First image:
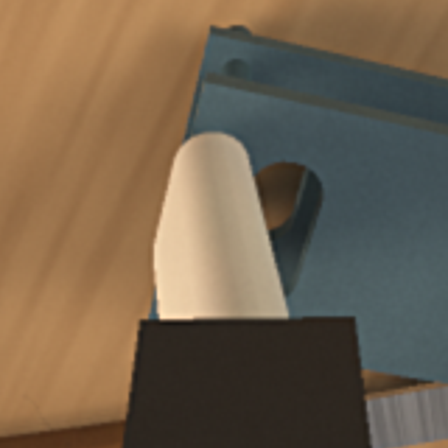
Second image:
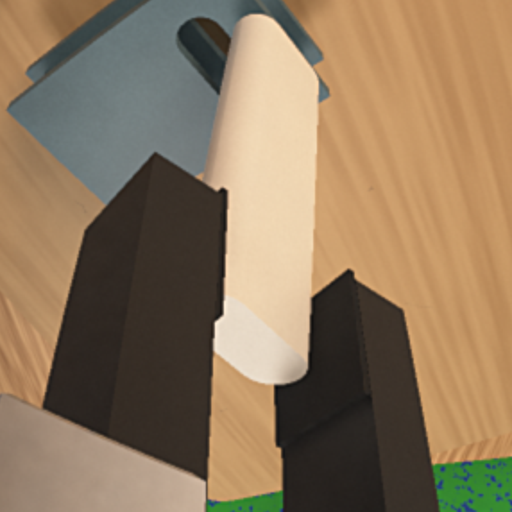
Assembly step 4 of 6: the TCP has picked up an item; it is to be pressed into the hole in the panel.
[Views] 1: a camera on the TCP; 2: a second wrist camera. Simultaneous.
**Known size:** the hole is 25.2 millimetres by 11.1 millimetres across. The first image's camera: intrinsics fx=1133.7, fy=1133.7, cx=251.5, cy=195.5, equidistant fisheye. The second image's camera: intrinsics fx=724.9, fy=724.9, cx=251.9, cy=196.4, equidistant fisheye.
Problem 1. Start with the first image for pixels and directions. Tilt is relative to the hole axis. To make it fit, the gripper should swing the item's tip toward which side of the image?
Right
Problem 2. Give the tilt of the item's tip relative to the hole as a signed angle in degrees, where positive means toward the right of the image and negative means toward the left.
-7°
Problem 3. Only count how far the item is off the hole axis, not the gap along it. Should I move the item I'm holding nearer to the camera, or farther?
I should move it farther.
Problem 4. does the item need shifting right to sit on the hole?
yes
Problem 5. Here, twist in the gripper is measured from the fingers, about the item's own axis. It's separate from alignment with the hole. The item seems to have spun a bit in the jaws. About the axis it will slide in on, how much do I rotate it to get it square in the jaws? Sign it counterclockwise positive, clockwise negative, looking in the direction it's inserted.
15°
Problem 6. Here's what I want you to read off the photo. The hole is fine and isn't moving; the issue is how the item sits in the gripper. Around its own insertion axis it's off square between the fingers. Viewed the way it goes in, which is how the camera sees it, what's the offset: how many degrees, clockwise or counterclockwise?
15 degrees clockwise
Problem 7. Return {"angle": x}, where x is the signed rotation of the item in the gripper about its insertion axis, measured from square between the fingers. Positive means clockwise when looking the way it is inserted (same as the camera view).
{"angle": 15}
